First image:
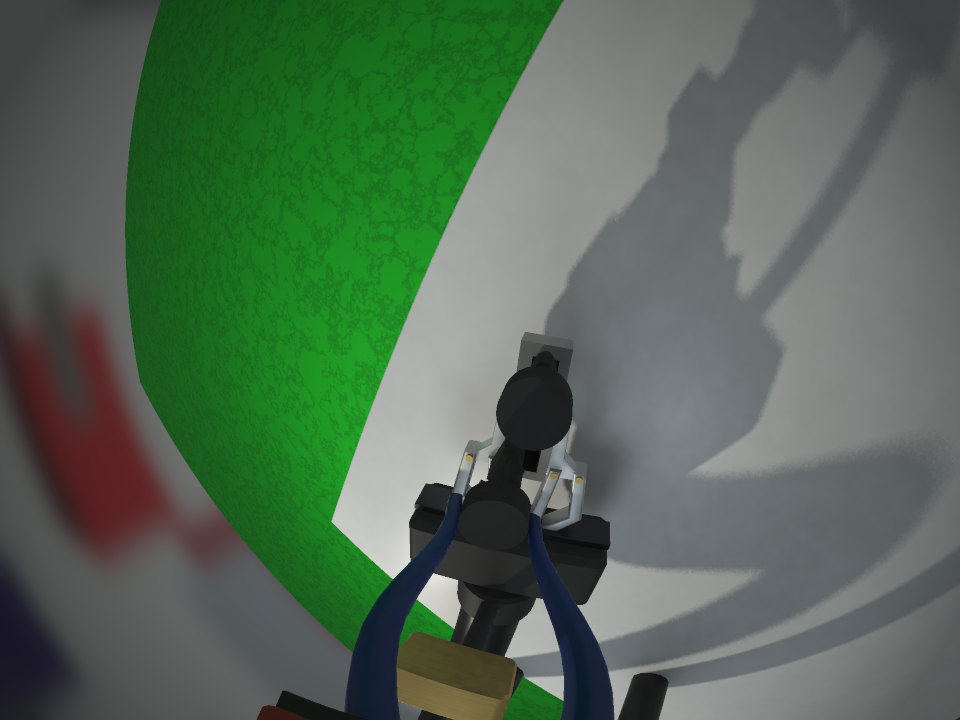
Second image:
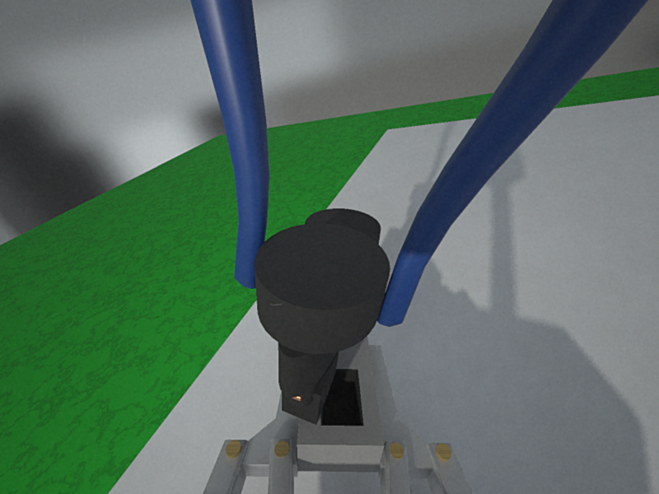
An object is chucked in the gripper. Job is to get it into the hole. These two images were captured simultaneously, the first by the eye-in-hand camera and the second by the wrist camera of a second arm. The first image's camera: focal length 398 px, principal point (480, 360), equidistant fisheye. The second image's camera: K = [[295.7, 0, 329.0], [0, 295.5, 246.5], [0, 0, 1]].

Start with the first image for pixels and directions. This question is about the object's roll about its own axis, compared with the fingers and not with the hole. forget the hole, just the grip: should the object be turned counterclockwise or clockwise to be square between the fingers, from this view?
counterclockwise
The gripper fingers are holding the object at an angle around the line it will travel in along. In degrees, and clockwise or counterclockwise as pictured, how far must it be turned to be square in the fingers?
8 degrees, counterclockwise
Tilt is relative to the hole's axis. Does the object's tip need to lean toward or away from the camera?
It needs to lean away from the camera.
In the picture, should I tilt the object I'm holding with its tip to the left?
No
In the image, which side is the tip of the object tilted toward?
Left
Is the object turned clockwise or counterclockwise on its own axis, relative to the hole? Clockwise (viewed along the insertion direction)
Clockwise
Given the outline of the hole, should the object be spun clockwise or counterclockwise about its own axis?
Counterclockwise
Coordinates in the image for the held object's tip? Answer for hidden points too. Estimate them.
(508, 452)
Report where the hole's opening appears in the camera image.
(527, 455)
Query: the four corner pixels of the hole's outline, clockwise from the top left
(519, 438), (541, 442), (535, 471), (514, 467)
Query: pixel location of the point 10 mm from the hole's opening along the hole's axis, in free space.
(525, 465)
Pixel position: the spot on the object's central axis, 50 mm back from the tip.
(494, 515)
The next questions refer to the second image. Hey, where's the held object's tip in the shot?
(310, 392)
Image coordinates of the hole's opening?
(341, 394)
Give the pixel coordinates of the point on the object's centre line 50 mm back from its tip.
(321, 281)
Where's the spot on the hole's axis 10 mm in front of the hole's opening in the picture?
(342, 376)
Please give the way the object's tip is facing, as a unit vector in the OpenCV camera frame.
[-0.09, 0.83, 0.56]
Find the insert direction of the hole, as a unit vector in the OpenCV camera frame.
[-0.04, 0.86, 0.50]
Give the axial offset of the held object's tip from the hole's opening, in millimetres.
1.0 mm
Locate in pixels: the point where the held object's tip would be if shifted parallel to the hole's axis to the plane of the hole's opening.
(310, 393)
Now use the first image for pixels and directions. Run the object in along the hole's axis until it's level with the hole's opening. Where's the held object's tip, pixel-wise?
(509, 451)
